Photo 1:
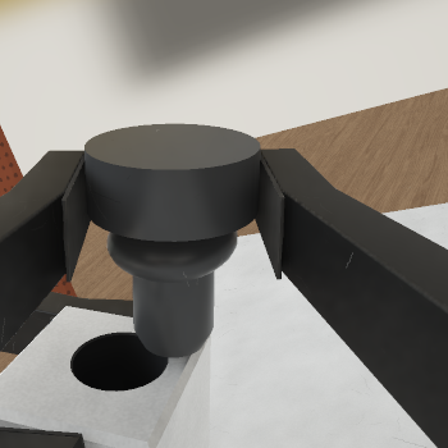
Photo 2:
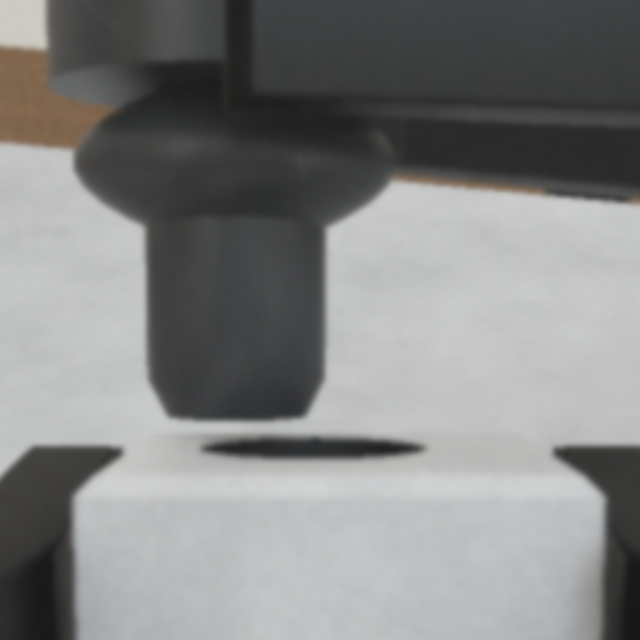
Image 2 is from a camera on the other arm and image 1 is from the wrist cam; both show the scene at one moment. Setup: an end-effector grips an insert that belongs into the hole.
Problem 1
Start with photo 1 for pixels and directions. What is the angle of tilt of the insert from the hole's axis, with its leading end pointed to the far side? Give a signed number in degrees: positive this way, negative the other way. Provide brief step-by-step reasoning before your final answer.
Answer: Leading end at (173, 338)
30 mm back along its center line: (173, 220)
If it were straight, that would be at (174, 220)
The difference has a component of 0.0 px to the far side
At about 1.72 px/mm, that's 0.0 / 1.72 = 0.0 mm
Its rear end leans asin(0.0 / 30) = 0° that way
So: 0
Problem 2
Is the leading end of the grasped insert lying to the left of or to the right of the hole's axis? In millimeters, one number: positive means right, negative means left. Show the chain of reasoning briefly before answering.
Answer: Leading end at (173, 338), hole at (119, 359)
Gap along the axis ≈ 2.3 mm
Pushed straight in, it lands at (173, 347)
Its miss has a component of 54.2 px right
Scale that way ≈ 4.31 px/mm
Offset = 54.2 / 4.31 = 12.6 mm
So: +12.6
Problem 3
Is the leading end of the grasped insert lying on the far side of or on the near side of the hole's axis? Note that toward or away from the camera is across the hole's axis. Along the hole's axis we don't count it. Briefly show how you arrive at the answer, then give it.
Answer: Photo 1: leading end at (173, 338), hole at (119, 359)
Photo 2: leading end at (237, 415), hole at (313, 447)
Let g be the gap along the axis, d the offset away from photo 1's camera, and s the offset to the right in photo 1
s ≈ 12.6 mm
In photo 1 it looks 3.7 mm out along the axis: 0.82 g + 0.57 d - 0.03 s = 3.7
In photo 2 it looks -8.0 mm across the axis (right is positive): -0.94 d - 0.35 s = -8.0
Solving: g = 2.3 mm, d = 3.8 mm
So: far side
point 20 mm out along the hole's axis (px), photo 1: (117, 280)
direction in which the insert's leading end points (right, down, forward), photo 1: [0.00, 0.97, 0.26]
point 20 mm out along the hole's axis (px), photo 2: (313, 240)
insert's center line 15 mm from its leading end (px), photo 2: (236, 271)
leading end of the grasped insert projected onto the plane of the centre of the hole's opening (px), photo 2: (237, 437)
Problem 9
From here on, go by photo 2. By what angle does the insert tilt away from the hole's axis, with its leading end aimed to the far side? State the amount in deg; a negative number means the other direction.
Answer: 0
